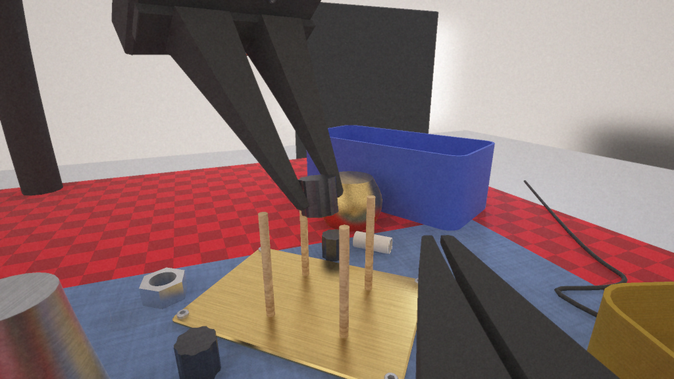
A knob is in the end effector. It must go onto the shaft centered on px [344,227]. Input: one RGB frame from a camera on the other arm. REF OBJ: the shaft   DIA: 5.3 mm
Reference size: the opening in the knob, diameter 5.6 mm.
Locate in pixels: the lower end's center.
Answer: [320, 213]
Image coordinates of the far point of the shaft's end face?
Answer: [344, 224]
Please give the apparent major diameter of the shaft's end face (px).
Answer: 10
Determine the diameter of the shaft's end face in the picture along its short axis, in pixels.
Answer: 4
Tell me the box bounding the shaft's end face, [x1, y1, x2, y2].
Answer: [339, 224, 349, 229]
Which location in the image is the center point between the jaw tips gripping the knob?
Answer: [322, 202]
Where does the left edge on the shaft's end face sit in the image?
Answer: [339, 227]
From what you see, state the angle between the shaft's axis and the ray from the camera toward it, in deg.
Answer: 65
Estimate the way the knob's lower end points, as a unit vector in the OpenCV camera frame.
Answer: [0.09, 0.98, 0.19]
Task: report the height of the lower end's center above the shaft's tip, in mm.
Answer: 2
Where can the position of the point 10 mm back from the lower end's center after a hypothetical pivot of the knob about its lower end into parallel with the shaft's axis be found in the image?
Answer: [319, 195]
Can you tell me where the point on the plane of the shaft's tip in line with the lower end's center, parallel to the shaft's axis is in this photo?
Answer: [320, 216]
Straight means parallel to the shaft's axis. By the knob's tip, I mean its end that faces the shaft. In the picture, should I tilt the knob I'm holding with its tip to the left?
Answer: Yes
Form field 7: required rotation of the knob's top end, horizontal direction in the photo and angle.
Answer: Right, 5°
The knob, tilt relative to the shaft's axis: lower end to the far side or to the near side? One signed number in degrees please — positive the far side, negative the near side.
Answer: -8
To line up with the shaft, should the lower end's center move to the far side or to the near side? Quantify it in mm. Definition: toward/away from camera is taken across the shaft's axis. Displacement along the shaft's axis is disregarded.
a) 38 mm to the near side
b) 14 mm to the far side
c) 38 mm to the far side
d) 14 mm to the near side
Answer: d
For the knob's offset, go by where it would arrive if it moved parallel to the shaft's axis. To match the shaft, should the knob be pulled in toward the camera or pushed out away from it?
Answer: Pulled in
